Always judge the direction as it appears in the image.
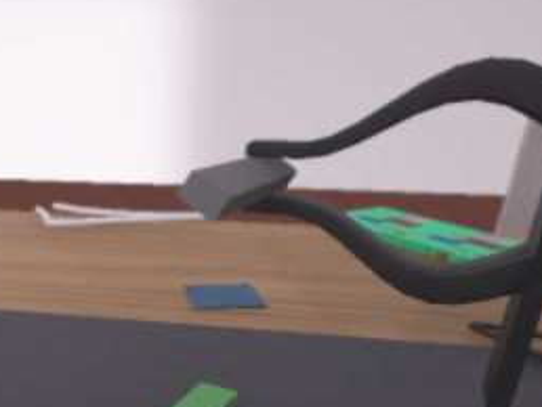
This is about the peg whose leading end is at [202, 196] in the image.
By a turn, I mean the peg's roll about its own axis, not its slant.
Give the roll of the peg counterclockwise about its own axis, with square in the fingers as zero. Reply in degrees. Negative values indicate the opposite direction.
-31

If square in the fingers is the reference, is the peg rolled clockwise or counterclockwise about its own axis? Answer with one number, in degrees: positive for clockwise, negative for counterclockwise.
+31
